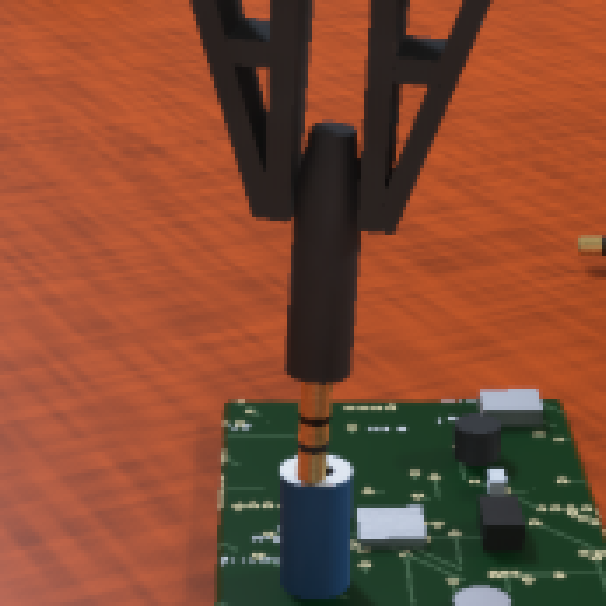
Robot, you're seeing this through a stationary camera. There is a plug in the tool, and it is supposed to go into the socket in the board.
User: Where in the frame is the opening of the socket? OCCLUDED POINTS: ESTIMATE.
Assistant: (316, 470)

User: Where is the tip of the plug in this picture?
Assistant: (310, 479)

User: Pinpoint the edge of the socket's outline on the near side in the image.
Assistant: (316, 478)

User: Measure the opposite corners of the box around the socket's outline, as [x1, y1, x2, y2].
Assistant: [298, 462, 333, 478]

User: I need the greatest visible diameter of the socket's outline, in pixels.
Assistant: 35

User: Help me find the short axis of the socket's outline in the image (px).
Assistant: 16

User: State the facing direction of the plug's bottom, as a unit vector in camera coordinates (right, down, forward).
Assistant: [-0.07, 0.90, 0.44]

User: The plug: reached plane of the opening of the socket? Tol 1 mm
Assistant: yes

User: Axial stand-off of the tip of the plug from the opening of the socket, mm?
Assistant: 0 mm

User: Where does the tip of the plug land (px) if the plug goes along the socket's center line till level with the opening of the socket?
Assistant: (310, 481)

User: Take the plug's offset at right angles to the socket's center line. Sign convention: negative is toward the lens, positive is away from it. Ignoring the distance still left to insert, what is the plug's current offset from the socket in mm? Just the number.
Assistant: -3

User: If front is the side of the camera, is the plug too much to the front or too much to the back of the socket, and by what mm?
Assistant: Too much to the front, 3 mm.

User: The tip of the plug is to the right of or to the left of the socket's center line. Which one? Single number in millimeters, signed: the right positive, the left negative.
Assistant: -1

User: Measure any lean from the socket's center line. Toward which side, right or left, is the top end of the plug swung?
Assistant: right
